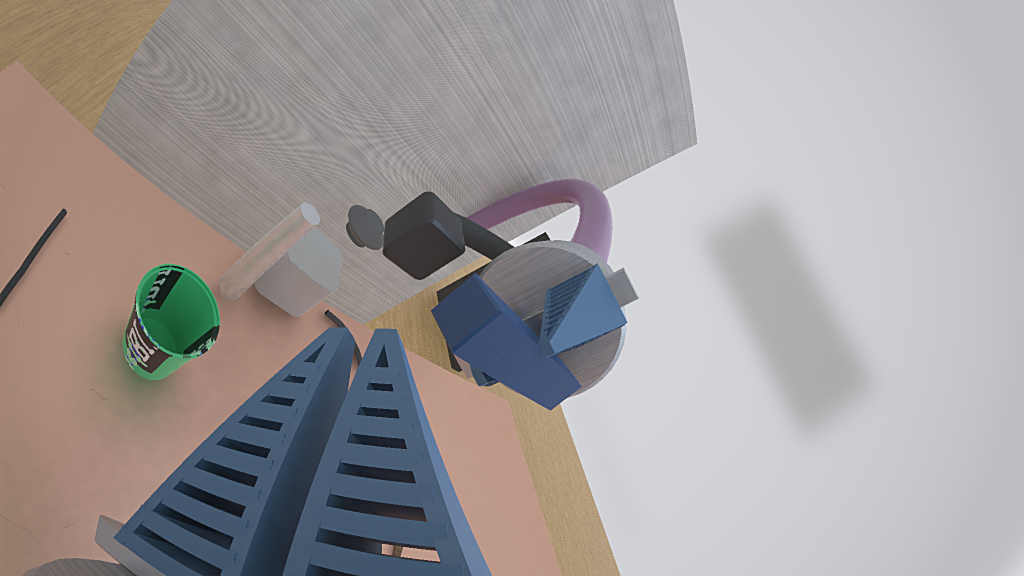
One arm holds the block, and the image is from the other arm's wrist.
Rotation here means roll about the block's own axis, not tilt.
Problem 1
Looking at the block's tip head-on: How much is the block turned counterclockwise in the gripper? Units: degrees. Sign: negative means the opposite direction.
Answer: +18
